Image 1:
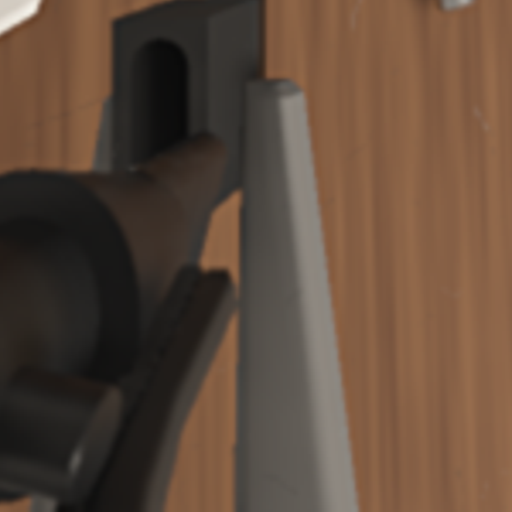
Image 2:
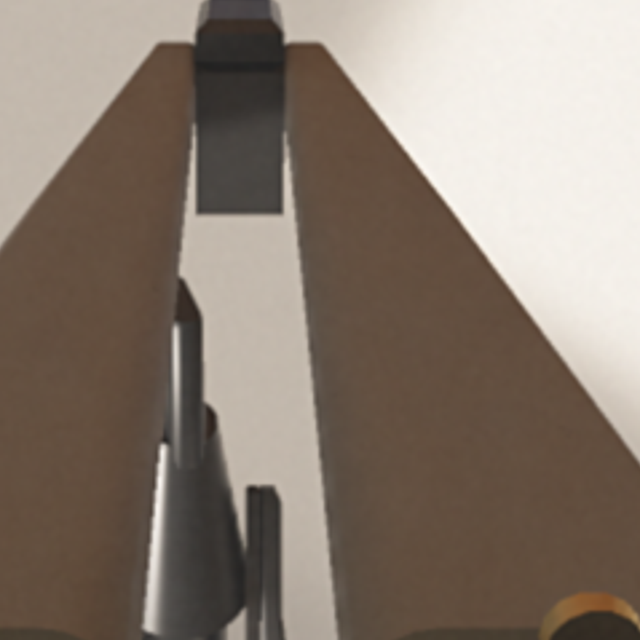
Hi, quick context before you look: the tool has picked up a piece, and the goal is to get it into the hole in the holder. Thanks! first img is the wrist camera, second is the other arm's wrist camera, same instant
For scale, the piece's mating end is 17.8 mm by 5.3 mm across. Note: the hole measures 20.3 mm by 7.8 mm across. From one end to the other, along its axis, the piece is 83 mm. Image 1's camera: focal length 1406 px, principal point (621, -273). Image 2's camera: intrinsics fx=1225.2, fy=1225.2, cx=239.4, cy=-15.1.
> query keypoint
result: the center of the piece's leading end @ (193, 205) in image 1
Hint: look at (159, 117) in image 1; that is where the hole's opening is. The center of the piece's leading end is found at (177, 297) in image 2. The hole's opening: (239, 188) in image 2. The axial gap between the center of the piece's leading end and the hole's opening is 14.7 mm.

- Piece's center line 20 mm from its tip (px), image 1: (129, 250)
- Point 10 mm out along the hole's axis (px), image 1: (130, 134)
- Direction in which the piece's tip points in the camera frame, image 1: [0.03, 0.10, 0.99]
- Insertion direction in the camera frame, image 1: [0.03, 0.07, 1.00]
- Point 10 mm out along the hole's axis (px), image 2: (239, 250)
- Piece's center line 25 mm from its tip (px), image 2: (178, 449)
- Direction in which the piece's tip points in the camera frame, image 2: [0.00, -0.98, -0.18]
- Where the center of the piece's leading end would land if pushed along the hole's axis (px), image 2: (176, 203)
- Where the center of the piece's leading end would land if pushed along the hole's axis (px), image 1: (231, 174)
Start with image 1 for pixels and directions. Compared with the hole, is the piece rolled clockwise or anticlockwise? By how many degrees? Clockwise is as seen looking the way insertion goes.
14° clockwise
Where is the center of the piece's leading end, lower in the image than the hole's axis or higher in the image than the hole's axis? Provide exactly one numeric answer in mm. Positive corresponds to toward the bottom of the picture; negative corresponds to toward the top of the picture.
7.2
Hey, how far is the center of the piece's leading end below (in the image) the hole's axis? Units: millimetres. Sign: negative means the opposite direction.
7.2
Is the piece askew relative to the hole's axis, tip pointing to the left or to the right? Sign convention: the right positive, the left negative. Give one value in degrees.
0
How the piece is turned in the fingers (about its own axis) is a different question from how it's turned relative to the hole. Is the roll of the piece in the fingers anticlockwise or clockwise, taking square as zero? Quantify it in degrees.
14° clockwise
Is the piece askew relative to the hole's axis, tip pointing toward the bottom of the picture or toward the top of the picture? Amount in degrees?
2° down
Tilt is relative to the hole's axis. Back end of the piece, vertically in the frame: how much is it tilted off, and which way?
2°, up
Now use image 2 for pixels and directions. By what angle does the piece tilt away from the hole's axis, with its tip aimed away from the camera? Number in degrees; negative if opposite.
-2
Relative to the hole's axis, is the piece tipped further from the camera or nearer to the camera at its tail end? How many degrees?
2° further
